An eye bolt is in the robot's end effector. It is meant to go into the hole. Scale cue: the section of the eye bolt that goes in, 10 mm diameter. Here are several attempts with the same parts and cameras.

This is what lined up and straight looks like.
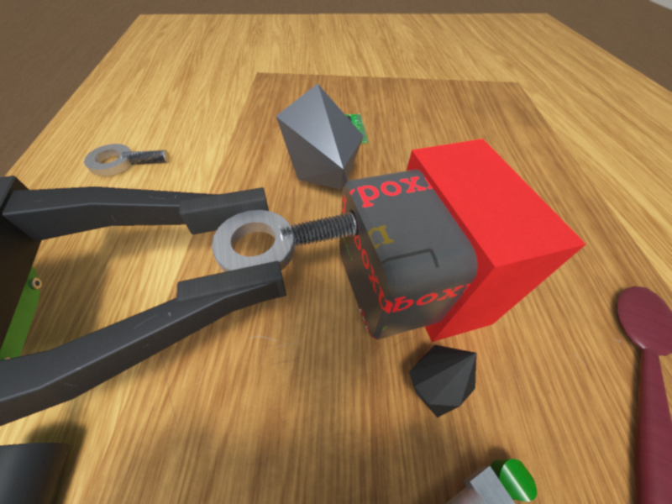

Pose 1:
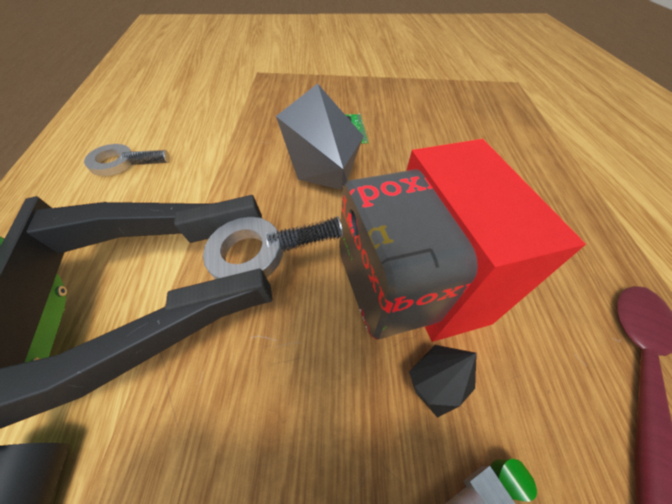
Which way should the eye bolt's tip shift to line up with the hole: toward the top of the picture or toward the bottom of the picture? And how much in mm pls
up, 0.2 mm

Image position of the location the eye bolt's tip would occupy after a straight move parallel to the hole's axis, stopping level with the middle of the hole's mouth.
(353, 224)

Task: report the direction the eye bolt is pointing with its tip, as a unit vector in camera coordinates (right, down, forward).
[0.97, -0.24, 0.06]

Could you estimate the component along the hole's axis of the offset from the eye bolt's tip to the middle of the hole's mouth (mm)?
5.6 mm

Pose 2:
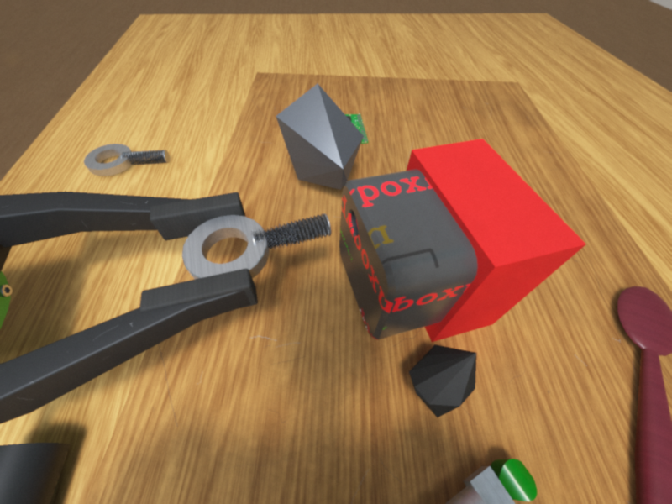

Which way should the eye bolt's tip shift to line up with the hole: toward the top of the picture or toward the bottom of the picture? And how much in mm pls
down, 1.7 mm

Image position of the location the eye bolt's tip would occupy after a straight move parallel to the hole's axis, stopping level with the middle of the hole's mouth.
(352, 219)

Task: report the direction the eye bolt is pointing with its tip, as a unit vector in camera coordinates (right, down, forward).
[0.94, -0.26, 0.21]

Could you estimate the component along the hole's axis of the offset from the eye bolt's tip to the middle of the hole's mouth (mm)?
10.6 mm

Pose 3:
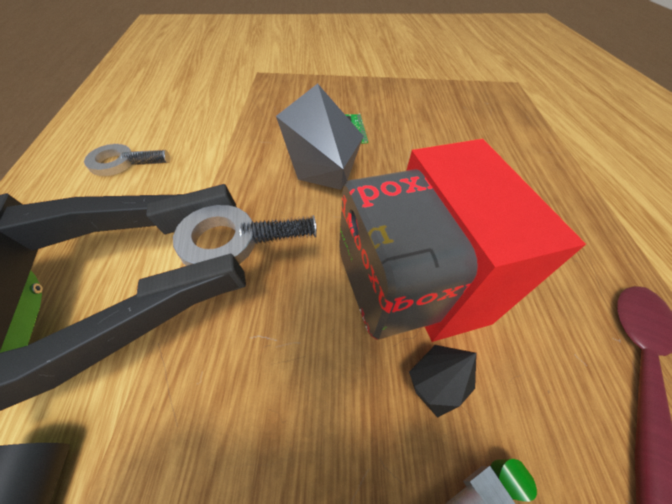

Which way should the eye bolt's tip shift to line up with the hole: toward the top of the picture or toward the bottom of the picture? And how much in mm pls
down, 2.0 mm

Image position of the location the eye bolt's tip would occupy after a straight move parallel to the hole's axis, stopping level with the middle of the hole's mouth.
(349, 219)

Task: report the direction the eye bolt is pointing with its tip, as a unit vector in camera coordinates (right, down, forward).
[0.98, -0.12, 0.13]

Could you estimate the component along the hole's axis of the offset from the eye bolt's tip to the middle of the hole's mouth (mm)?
15.2 mm

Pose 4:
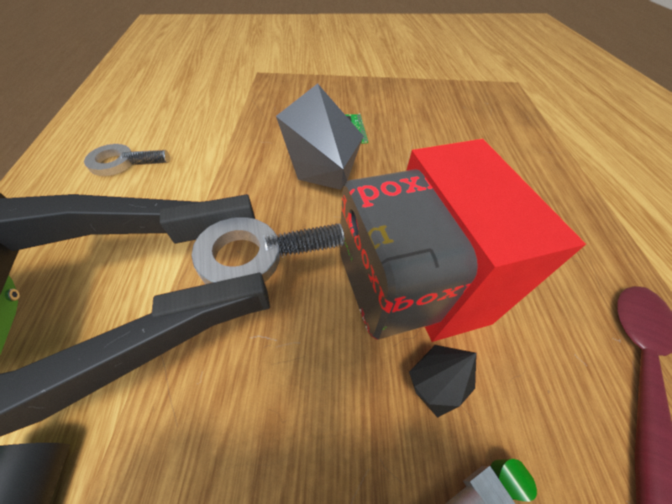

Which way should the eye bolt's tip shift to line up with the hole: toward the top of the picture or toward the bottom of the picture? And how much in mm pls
up, 3.5 mm

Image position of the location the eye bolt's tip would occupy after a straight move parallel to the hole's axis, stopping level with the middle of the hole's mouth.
(356, 231)

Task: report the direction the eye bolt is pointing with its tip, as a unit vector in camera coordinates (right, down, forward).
[0.96, -0.18, 0.22]

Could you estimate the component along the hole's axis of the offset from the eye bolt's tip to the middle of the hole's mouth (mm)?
6.6 mm

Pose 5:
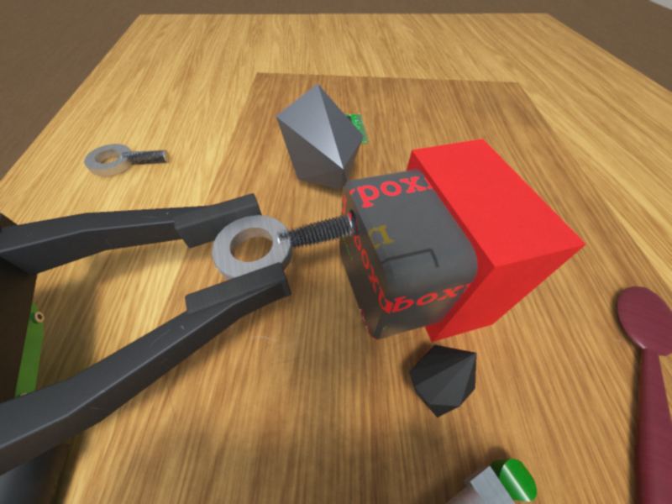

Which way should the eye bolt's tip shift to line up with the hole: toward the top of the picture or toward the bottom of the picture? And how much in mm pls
up, 0.2 mm

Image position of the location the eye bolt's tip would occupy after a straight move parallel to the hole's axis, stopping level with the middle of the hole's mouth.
(352, 224)

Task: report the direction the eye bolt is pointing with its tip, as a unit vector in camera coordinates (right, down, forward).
[0.96, -0.25, 0.15]

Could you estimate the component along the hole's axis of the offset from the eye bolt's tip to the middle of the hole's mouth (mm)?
1.3 mm

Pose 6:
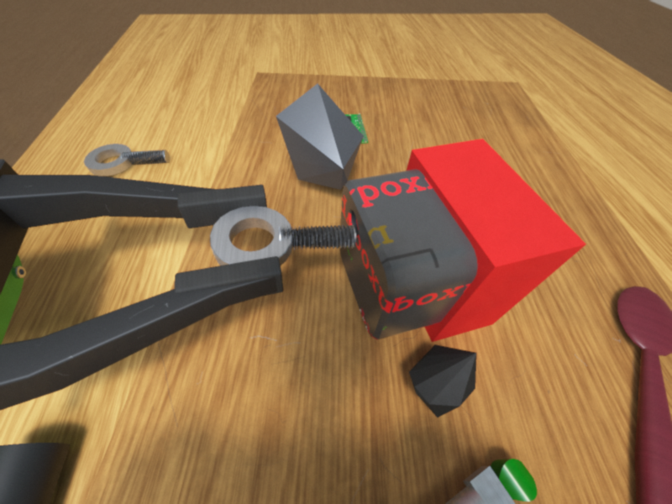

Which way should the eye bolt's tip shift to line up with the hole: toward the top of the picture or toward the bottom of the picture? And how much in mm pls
up, 5.2 mm

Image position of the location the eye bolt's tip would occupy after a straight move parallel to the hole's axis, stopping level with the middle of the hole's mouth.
(356, 236)

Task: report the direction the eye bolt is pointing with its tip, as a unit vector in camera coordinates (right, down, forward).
[0.99, -0.03, 0.17]

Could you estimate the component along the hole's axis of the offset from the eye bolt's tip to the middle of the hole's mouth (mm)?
1.1 mm

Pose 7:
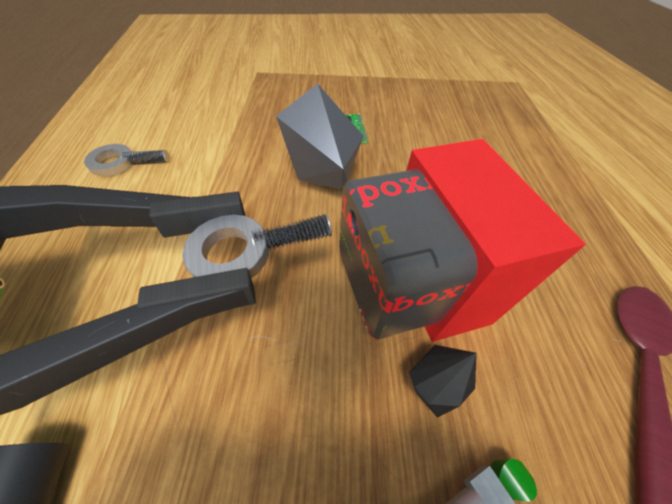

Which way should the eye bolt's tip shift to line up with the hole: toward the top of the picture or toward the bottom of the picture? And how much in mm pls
down, 1.5 mm

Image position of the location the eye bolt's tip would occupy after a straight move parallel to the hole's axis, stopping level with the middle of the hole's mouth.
(353, 220)

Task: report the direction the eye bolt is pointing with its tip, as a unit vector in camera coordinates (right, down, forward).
[0.96, -0.25, 0.16]

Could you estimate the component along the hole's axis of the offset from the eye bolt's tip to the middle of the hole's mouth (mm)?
10.7 mm
